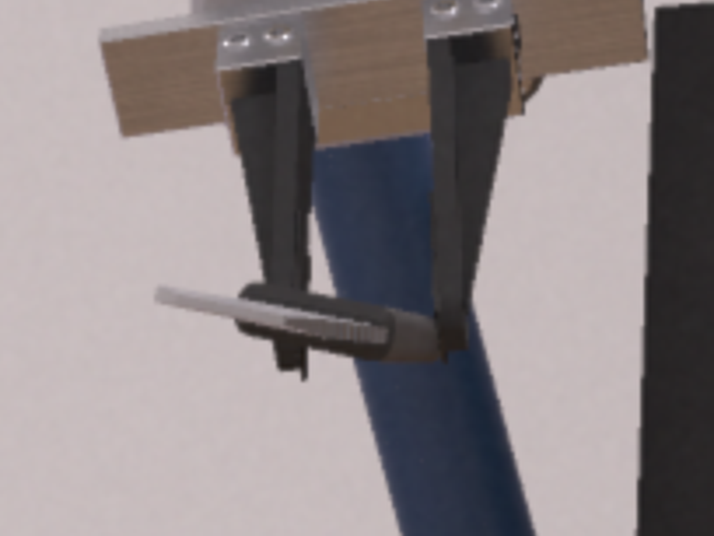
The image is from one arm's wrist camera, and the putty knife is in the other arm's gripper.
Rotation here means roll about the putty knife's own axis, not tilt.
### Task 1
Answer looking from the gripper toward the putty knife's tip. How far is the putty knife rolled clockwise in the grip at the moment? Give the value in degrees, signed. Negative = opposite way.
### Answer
-19
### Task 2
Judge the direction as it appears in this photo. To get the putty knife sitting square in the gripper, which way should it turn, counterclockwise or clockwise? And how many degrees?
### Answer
19° counterclockwise
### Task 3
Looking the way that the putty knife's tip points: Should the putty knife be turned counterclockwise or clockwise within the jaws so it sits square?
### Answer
clockwise
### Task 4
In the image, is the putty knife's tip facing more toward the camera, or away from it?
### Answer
toward
